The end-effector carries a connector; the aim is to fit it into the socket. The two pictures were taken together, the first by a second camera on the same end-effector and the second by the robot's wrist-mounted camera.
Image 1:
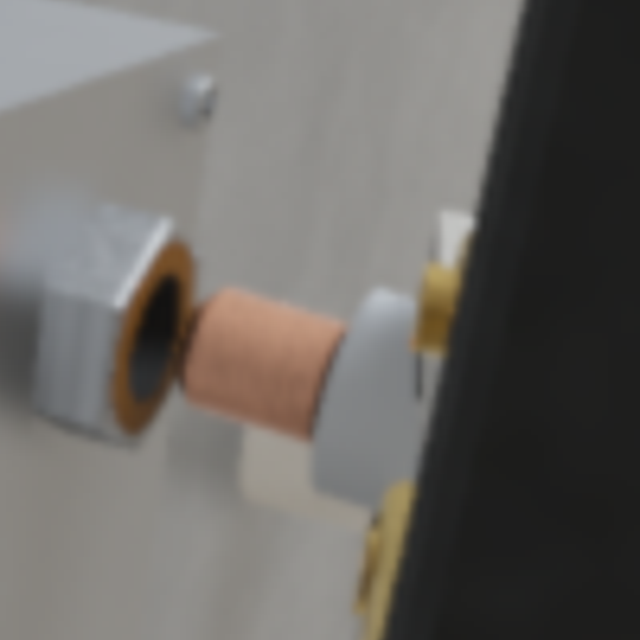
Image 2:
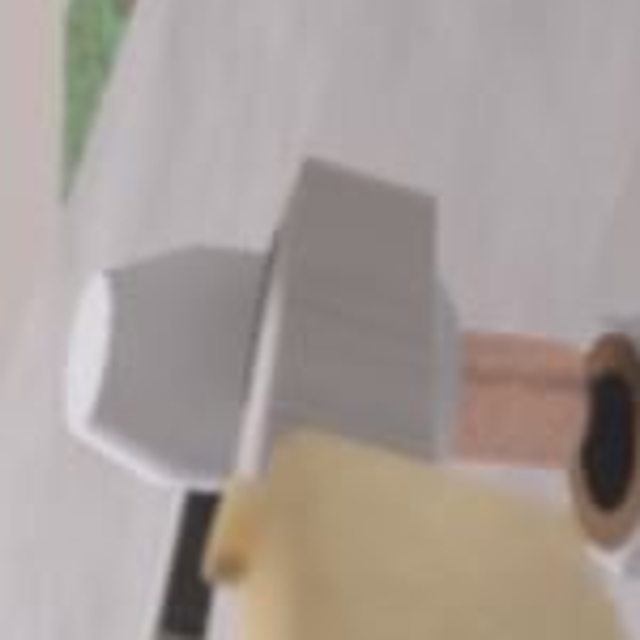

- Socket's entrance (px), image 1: (155, 337)
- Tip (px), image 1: (194, 342)
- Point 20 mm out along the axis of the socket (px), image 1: (386, 394)
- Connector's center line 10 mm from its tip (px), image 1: (305, 377)
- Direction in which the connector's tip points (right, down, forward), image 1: [-0.94, -0.27, 0.21]
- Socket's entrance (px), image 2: (608, 440)
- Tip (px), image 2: (574, 407)
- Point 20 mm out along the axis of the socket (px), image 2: (372, 426)
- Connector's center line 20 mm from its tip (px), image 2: (344, 380)
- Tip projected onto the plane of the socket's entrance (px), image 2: (601, 408)
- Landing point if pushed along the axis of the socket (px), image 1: (167, 335)
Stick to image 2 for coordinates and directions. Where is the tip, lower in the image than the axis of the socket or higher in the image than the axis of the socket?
Higher
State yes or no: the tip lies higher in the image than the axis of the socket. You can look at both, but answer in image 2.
Yes
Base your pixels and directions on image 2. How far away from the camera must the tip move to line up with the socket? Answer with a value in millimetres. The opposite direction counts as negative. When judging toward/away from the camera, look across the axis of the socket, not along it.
-1.6
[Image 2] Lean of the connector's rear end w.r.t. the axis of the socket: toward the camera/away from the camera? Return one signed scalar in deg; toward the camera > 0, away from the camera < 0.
3
